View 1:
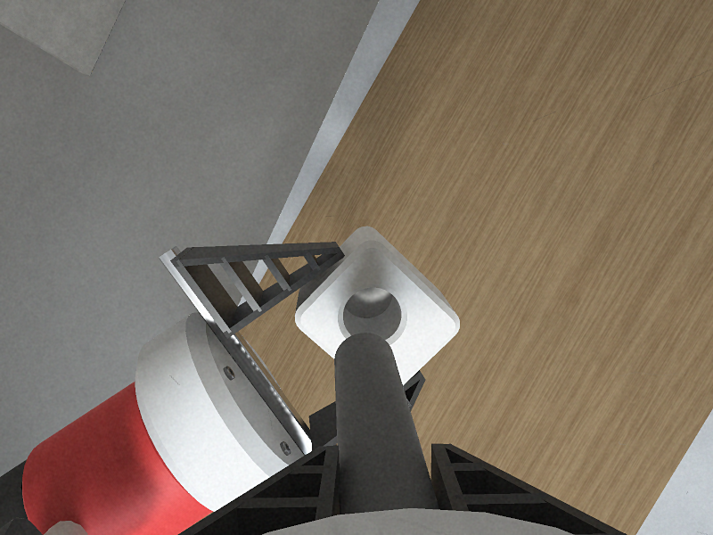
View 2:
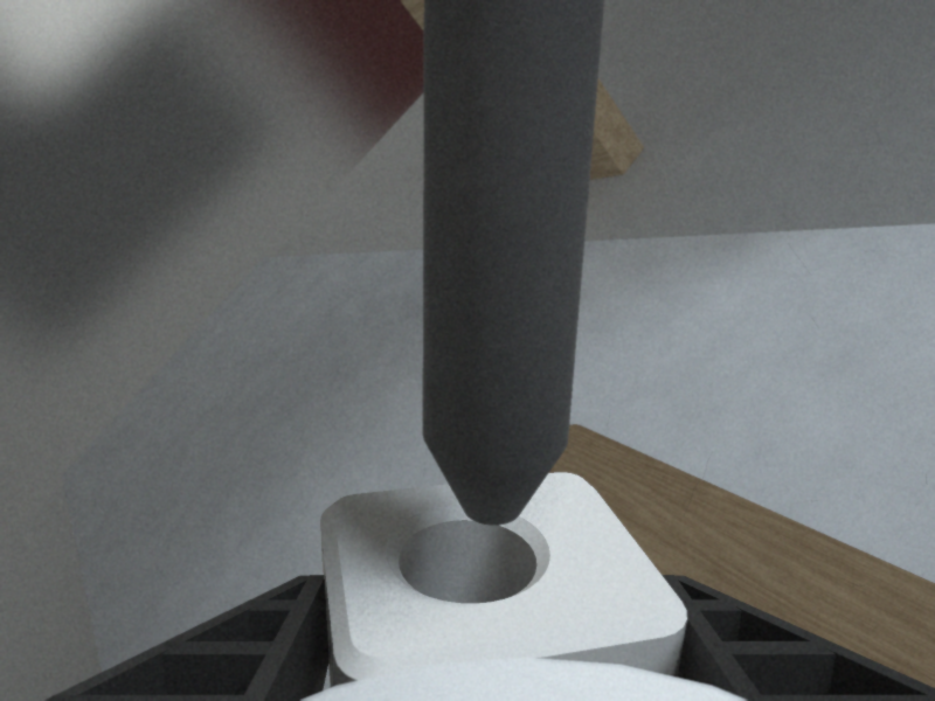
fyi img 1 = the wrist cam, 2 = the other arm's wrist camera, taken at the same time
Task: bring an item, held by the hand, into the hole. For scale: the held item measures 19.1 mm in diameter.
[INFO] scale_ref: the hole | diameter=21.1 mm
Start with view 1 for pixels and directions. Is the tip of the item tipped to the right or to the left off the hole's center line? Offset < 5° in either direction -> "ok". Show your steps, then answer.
Tip at (362, 347)
50 mm back along its center line: (374, 423)
If it were straight, that would be at (374, 423)
The difference has a component of 0.0 px to the left
At about 3.99 px/mm, that's 0.0 / 3.99 = 0.0 mm
Its tail end leans asin(0.0 / 50) = 0° that way
So: ok
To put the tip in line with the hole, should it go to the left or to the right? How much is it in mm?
5.6 mm right
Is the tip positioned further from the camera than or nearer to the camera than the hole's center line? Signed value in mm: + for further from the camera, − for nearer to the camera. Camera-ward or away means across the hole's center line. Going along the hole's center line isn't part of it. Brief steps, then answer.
View 1: tip at (362, 347), hole at (372, 317)
View 2: tip at (492, 508), hole at (468, 548)
Let g be the gap along the axis, d the offset away from view 1's camera, and s the offset to the right in view 1
s ≈ -5.6 mm
In view 1 it looks 8.8 mm out along the axis: 0.34 g + 0.94 d + 0.04 s = 8.8
In view 2 it looks 5.4 mm out along the axis: 0.81 g - 0.2 d + 0.55 s = 5.4
Solving: g = 11.8 mm, d = 5.3 mm
So: 5.3
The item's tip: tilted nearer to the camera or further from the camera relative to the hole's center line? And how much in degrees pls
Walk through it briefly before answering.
If it were straight, the item would be seen about 23° from end-on
It's seen about 23° from end-on
Its tail end leans 23 - 23 = 0°
So: 0°
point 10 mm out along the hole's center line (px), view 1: (375, 327)
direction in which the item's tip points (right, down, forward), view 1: [-0.05, -0.25, 0.97]
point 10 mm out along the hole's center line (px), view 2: (469, 491)
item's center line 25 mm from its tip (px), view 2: (499, 336)
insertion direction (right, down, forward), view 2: [-0.02, 0.93, 0.35]
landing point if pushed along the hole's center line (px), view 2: (489, 579)
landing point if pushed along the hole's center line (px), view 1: (360, 334)
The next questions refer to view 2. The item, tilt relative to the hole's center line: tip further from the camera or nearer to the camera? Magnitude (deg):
0°
